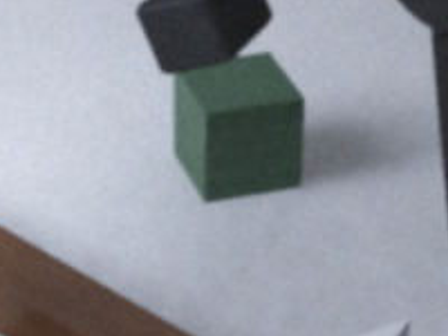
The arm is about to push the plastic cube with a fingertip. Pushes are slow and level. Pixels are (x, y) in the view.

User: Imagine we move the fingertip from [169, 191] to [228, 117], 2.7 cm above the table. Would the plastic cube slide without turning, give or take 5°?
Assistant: No
